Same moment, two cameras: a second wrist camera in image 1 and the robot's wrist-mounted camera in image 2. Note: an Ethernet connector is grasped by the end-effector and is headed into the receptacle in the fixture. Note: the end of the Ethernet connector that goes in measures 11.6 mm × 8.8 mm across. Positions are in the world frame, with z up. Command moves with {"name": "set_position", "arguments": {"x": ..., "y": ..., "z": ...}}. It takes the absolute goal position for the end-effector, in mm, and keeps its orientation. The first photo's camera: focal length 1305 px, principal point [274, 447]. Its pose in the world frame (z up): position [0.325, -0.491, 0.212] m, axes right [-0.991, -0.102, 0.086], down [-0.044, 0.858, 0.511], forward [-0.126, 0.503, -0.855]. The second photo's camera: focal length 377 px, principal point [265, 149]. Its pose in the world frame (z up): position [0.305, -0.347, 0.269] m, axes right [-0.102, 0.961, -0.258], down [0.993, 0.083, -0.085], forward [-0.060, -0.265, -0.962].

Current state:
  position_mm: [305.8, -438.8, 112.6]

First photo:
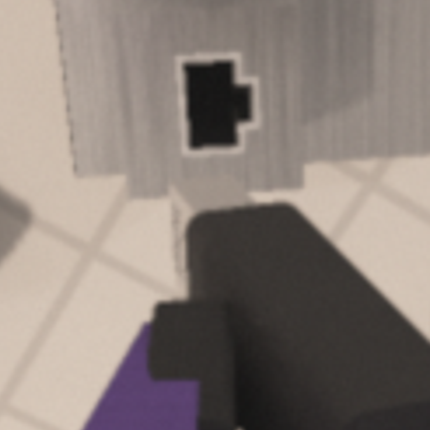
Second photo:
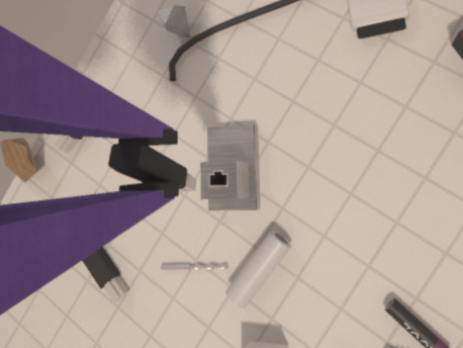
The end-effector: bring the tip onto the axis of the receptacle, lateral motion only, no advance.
{"name": "set_position", "arguments": {"x": 302.8, "y": -439.1, "z": 112.6}}
